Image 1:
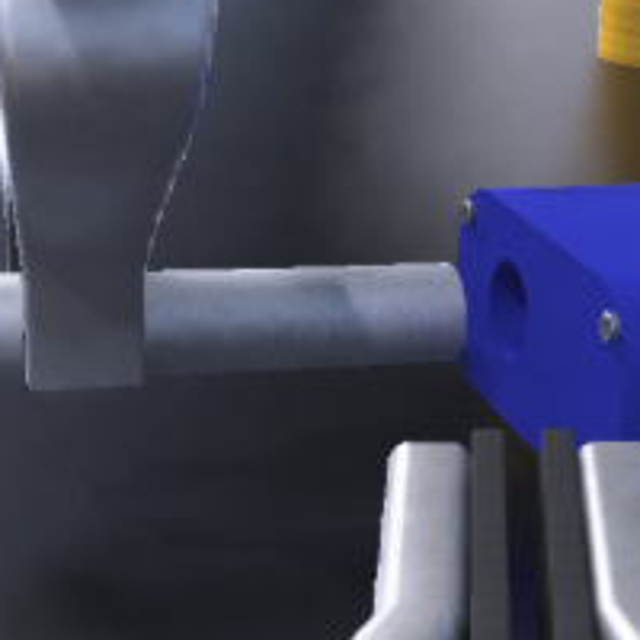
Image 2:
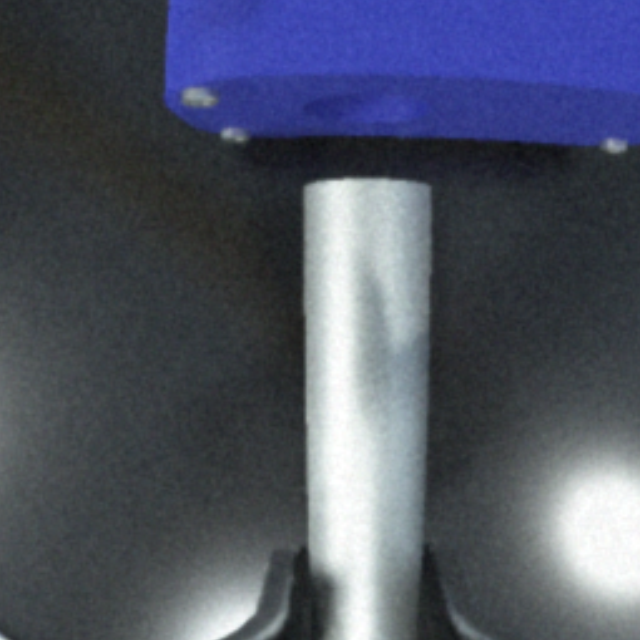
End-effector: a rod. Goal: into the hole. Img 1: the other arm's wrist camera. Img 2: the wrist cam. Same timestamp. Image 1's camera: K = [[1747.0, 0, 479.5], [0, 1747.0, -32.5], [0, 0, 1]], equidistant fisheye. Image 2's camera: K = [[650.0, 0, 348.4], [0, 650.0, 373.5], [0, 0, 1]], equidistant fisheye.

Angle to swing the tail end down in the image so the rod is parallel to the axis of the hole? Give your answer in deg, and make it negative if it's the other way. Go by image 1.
0
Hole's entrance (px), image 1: x=507, y=309
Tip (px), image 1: x=448, y=311
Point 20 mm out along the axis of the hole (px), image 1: x=387, y=315
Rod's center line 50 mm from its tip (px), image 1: x=132, y=323
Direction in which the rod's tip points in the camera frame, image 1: [0.93, 0.02, 0.36]
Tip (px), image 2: x=367, y=186
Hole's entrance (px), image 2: x=367, y=109
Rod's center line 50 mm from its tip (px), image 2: x=365, y=563
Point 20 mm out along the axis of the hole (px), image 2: x=367, y=267
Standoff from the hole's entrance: 10.0 mm
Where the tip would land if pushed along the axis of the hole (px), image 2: x=367, y=109
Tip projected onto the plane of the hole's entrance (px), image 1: x=507, y=309
